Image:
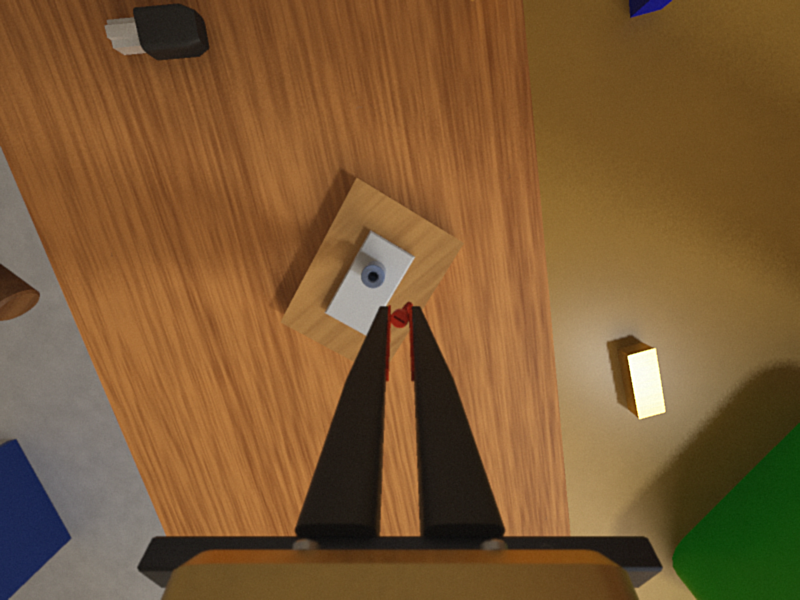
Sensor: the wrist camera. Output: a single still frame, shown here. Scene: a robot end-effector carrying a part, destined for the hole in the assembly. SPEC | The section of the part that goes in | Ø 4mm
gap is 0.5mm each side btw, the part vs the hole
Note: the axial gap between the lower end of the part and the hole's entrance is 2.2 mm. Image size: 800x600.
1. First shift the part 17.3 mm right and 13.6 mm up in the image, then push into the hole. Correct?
No. That move goes the wrong way. Swing the part's back end 11° right, pivoting on its leading end. Shift the part 17.3 mm left and 13.6 mm up in the image. Then push it straight in.
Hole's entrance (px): (372,276)
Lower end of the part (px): (409,305)
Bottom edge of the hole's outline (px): (372,281)
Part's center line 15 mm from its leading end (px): (403,313)
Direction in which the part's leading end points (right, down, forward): [0.19, -0.21, 0.96]
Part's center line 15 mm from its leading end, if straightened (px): (410,313)
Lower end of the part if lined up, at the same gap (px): (372,277)
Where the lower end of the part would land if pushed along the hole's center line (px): (409,304)
